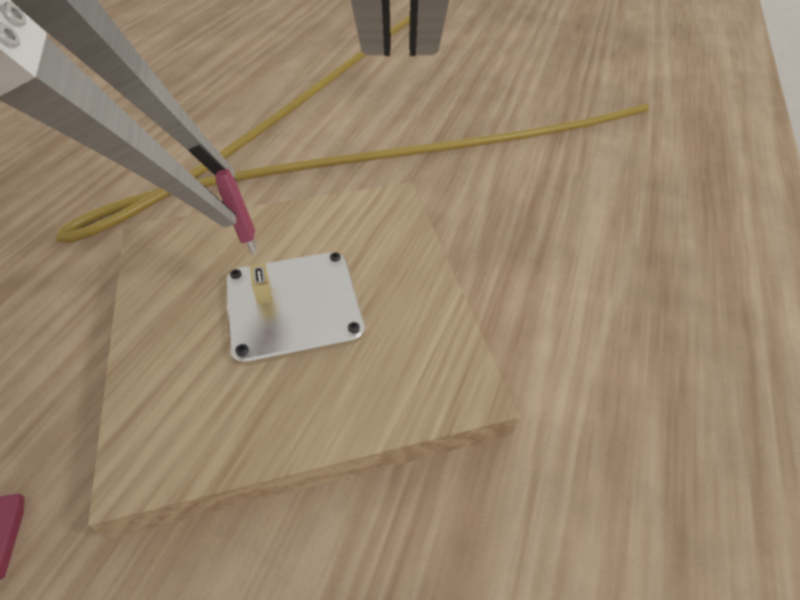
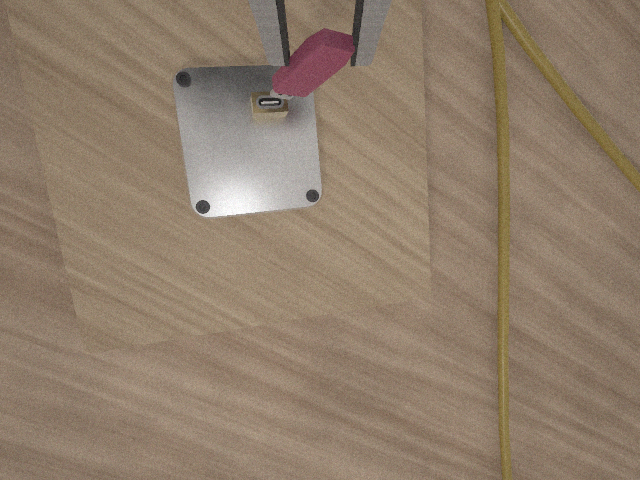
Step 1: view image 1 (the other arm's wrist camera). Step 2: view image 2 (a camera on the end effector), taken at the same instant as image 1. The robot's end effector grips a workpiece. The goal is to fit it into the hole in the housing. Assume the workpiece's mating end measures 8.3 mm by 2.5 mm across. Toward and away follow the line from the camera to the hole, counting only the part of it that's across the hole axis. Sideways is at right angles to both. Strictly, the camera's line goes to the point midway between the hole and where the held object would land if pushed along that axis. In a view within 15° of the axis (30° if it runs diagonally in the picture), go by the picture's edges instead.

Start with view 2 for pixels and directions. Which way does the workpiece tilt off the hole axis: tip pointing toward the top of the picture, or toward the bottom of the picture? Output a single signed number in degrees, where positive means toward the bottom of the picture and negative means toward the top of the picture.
10
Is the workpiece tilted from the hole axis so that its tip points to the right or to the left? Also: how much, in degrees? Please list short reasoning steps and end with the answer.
Tip at (280, 95)
30 mm back along its center line: (326, 52)
If it were straight, that would be at (291, 68)
The difference has a component of 36.3 px to the right
At about 3.64 px/mm, that's 36.3 / 3.64 = 10.0 mm
Its back end leans asin(10.0 / 30) = 19° that way, so its tip points to the left
Answer: 19 deg left
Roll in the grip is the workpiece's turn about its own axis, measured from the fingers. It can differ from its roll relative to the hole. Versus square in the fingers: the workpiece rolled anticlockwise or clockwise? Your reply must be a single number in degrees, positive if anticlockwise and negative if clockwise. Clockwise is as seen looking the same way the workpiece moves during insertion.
6
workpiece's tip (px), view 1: (254, 250)
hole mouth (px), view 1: (259, 274)
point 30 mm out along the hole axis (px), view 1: (245, 226)
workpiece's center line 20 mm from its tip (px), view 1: (237, 209)
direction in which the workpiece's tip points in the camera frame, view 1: [0.21, 0.82, 0.53]
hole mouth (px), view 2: (270, 101)
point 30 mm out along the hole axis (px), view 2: (276, 80)
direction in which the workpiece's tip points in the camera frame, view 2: [-0.51, 0.04, 0.86]
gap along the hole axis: 12.9 mm
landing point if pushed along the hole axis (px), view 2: (277, 103)
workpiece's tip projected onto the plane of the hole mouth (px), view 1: (259, 270)
